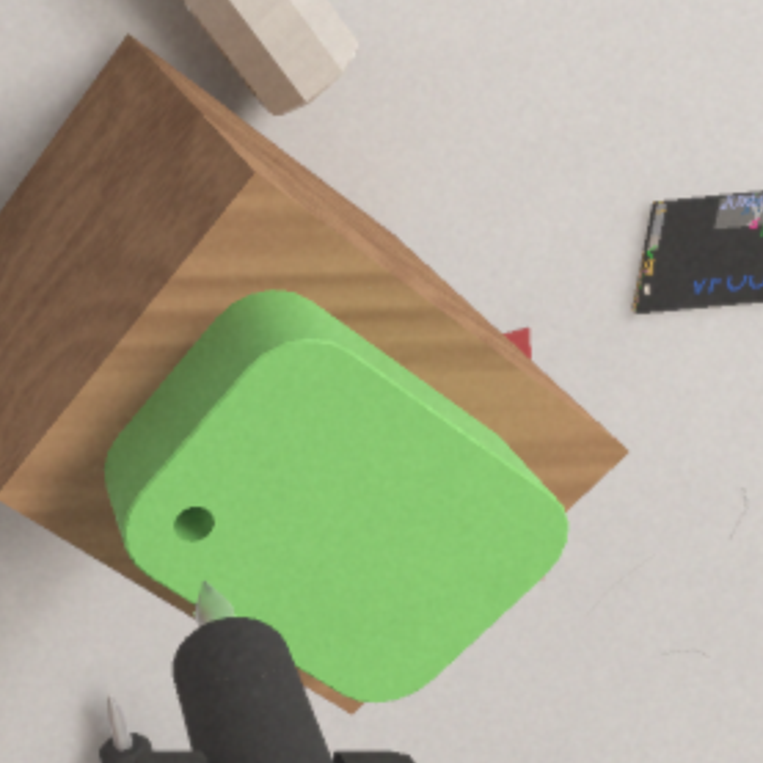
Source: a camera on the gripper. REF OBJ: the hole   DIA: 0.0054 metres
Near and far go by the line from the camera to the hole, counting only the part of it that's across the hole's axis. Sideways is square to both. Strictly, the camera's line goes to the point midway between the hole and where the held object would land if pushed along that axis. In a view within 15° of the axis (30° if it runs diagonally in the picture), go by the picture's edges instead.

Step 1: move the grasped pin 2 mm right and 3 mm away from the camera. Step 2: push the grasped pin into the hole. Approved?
Not yet. That move goes the wrong way. Move the grasped pin 2 mm right and 3 mm towards the camera. Then guide it straight in.
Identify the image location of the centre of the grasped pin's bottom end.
[204, 582]
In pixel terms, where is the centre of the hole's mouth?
[194, 524]
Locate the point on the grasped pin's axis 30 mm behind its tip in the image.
[250, 725]
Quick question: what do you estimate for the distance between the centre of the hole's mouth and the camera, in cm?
18.6 cm
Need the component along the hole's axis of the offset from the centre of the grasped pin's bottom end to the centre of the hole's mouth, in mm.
10 mm
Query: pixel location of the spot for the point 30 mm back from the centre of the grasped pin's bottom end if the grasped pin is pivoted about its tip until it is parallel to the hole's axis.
[260, 725]
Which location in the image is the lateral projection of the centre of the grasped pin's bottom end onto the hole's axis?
[209, 562]
